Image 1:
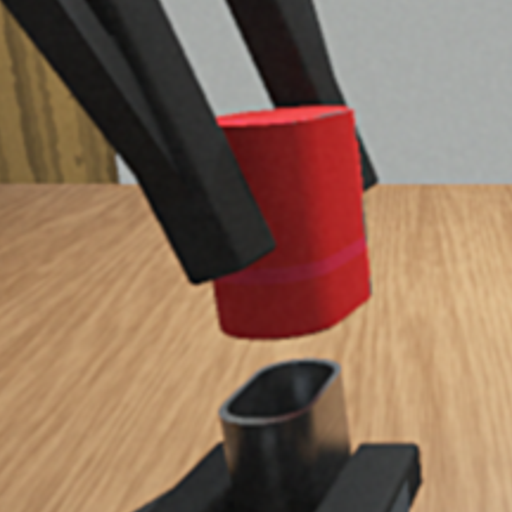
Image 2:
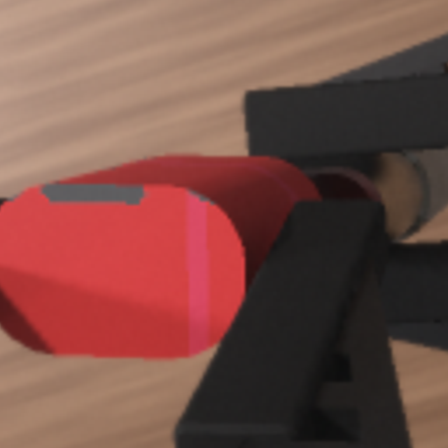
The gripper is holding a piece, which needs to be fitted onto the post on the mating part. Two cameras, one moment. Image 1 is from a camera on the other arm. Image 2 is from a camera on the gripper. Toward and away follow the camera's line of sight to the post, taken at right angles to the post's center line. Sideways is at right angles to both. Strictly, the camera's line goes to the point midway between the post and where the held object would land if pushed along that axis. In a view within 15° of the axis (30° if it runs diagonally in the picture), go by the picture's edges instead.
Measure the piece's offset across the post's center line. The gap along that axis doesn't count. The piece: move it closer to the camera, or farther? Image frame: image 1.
Closer
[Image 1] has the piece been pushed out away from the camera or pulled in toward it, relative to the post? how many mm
pushed out away from the camera, 5.1 mm
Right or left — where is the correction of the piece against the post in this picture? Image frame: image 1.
Left
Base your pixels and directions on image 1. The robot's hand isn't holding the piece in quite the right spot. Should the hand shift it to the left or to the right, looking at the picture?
It should shift it to the left.
